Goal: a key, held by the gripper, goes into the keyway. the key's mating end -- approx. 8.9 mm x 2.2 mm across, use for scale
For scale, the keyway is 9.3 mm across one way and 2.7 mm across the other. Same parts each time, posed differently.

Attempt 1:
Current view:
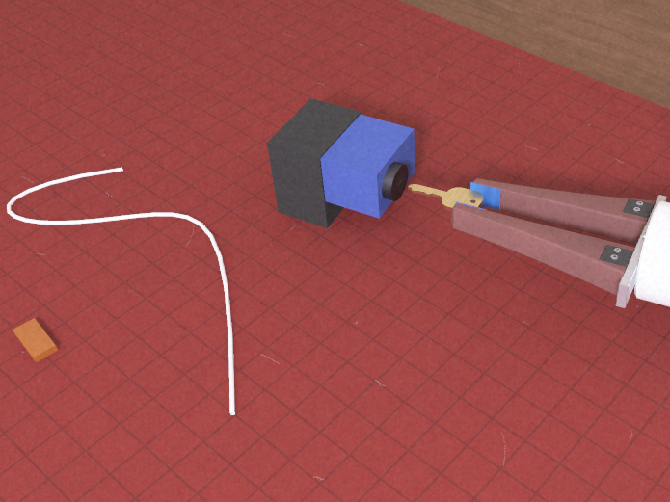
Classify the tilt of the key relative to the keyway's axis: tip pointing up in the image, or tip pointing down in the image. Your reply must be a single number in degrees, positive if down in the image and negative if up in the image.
2.1

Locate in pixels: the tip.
[408, 187]

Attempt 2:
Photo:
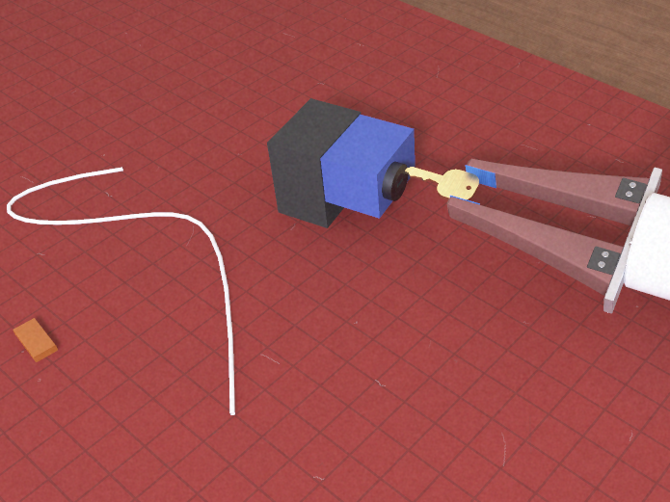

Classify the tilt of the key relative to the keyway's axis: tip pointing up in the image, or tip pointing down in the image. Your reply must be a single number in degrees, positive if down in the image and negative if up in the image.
-0.2

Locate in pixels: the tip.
[405, 170]

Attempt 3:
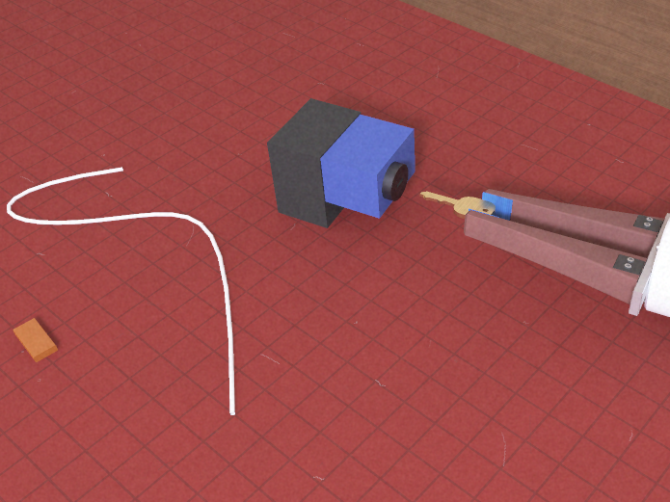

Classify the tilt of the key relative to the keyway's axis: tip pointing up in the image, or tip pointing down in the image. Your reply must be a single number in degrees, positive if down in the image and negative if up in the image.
0.9

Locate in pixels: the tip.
[420, 194]

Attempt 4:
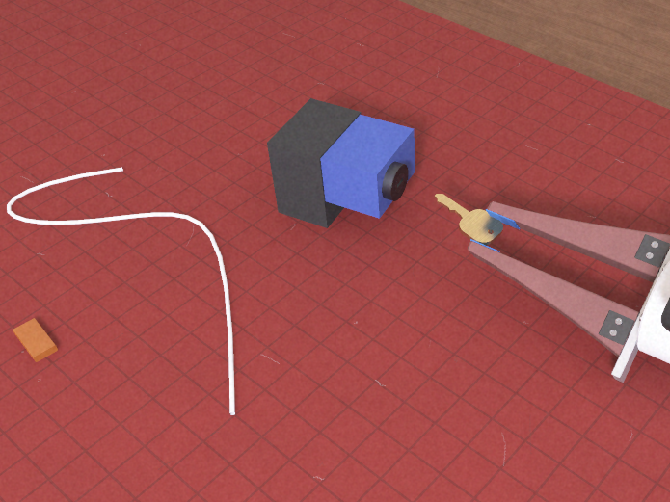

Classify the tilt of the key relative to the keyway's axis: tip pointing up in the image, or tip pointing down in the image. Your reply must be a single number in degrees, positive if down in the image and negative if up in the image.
-16.5

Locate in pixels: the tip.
[435, 195]

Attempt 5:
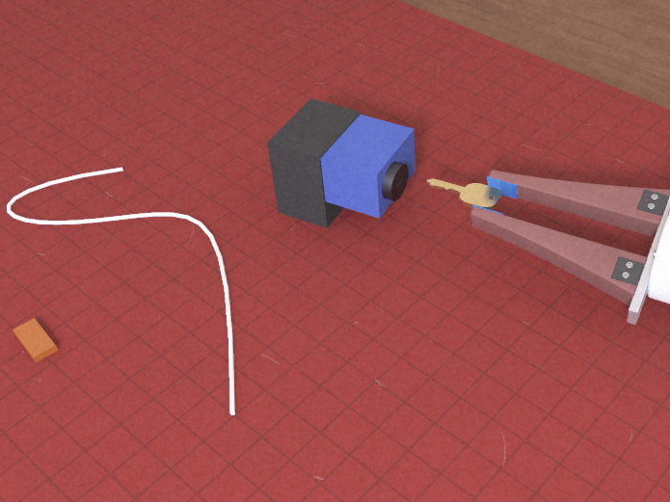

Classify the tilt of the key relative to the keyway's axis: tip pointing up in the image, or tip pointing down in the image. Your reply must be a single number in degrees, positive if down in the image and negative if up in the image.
0.6

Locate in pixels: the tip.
[427, 181]

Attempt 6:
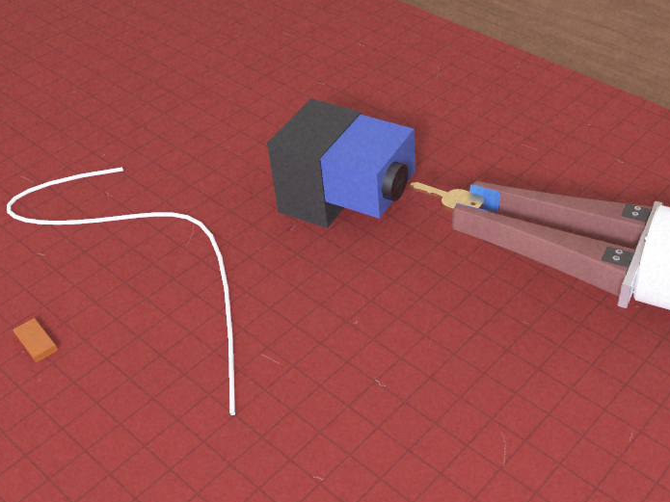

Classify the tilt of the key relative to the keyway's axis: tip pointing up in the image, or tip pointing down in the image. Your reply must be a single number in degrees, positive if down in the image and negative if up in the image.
-2.0

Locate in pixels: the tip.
[410, 184]

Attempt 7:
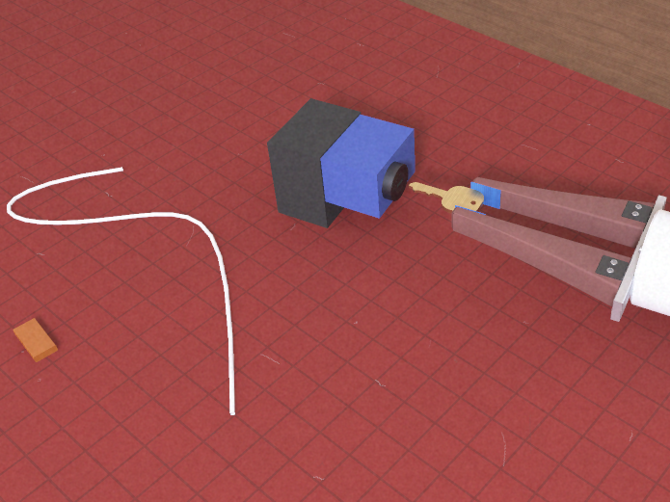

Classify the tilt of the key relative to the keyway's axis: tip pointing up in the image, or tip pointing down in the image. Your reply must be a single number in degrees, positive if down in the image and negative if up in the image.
0.0

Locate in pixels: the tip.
[409, 185]

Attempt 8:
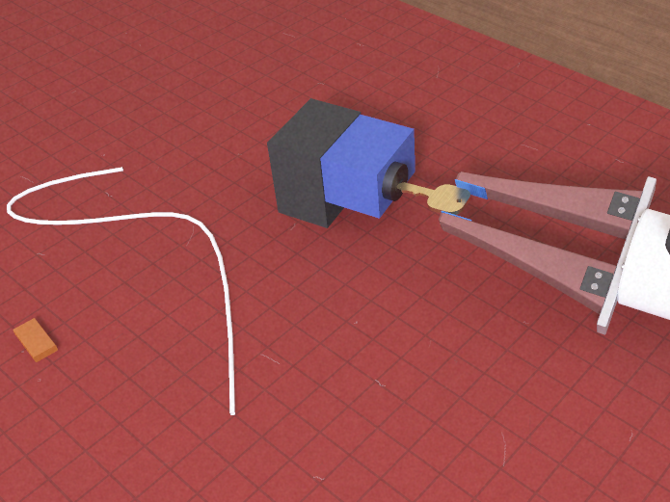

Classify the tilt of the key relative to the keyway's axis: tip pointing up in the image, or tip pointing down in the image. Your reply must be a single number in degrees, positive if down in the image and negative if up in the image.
1.5

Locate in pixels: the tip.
[397, 186]
